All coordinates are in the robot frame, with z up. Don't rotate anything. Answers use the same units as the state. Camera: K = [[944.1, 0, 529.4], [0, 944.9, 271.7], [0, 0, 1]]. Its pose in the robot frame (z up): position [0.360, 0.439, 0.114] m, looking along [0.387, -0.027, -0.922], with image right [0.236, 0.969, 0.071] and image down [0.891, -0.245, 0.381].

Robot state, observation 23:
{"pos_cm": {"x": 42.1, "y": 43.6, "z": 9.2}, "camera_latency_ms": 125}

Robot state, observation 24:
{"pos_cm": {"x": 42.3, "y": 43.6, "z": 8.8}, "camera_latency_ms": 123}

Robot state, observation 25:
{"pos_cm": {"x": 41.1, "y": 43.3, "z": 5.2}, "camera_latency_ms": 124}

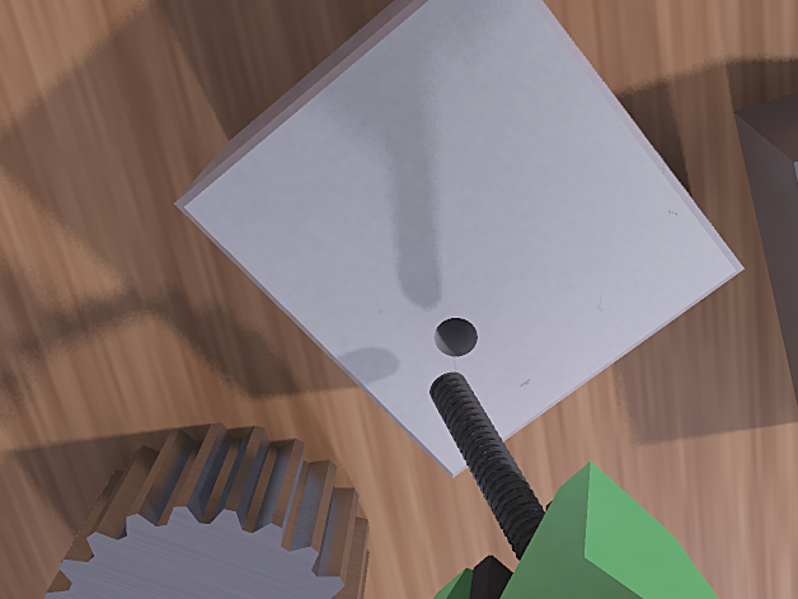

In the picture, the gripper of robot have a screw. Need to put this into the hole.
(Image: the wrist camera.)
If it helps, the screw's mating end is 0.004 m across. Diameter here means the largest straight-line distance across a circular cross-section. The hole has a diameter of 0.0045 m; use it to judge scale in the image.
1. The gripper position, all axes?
{"x": 41.1, "y": 43.3, "z": 5.2}
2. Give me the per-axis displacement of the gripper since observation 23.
{"x": -1.0, "y": -0.3, "z": -4.0}
